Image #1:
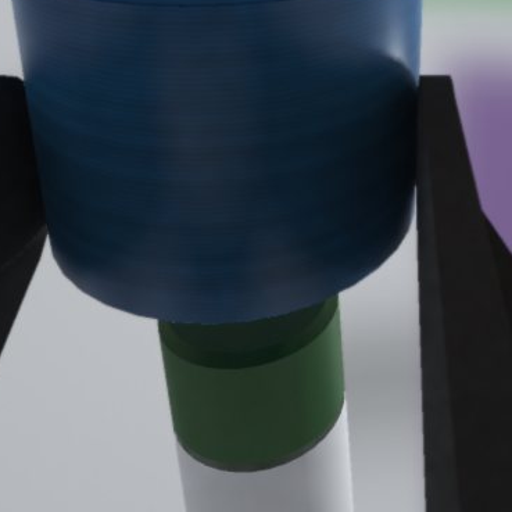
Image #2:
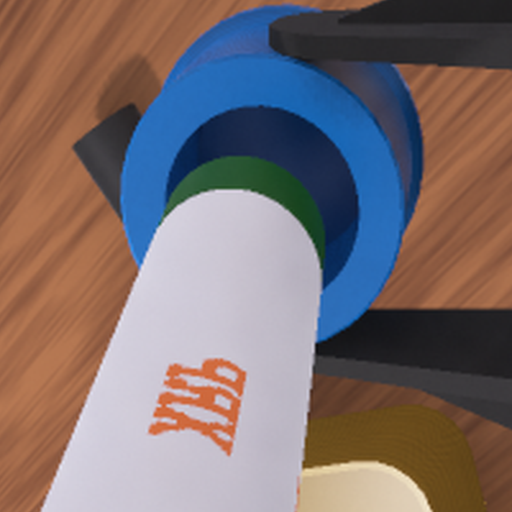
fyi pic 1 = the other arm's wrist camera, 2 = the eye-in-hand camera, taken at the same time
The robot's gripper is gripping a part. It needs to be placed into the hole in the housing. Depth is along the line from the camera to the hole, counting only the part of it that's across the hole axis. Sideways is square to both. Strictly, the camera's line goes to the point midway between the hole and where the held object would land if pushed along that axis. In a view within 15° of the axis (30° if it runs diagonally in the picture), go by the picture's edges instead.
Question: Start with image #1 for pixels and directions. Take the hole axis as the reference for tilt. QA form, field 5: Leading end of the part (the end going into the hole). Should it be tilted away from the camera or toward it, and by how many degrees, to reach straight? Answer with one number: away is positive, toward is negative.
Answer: -3°
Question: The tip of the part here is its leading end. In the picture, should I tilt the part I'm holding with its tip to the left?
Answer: No
